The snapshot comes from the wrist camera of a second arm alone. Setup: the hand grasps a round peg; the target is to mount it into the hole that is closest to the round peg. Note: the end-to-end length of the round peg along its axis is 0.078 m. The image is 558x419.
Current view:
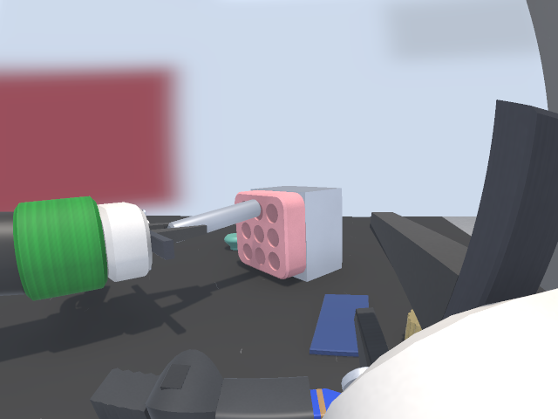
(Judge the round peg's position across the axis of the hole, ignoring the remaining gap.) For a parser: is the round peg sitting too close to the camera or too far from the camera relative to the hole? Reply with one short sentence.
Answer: It is too close to the camera.
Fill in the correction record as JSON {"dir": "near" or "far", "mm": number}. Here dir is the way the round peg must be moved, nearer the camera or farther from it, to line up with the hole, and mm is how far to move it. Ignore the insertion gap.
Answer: {"dir": "far", "mm": 3.8}
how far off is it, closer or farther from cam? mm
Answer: closer, 3.8 mm
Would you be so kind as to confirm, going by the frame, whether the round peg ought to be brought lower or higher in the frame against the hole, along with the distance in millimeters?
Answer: Lower, 3.3 mm
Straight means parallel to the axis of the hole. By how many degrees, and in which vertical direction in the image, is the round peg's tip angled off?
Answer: 7° up
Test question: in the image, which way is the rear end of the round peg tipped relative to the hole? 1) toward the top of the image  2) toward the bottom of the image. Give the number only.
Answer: 2
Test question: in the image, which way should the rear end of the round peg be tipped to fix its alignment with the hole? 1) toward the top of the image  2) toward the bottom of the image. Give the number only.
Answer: 1
